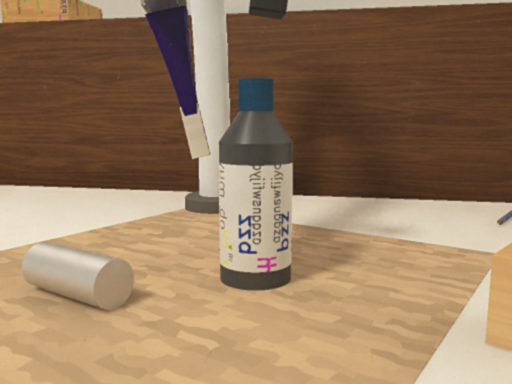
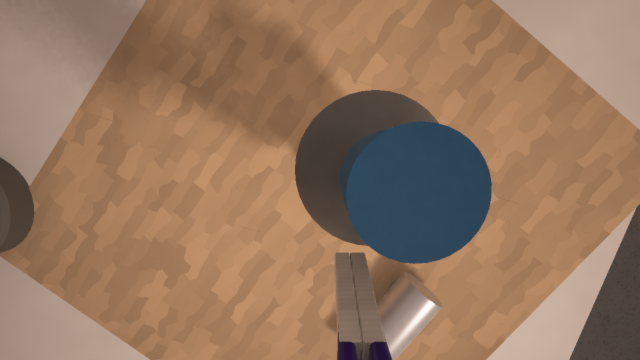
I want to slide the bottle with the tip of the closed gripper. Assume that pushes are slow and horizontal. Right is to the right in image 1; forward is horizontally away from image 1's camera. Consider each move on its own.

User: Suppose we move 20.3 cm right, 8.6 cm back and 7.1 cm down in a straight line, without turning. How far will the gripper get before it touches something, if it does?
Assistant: About 0.9 cm

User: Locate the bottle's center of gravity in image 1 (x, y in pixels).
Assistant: [255, 198]

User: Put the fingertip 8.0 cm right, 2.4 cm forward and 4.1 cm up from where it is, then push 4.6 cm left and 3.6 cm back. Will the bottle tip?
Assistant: Yes.

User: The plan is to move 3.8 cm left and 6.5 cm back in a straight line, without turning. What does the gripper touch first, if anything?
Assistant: Nothing
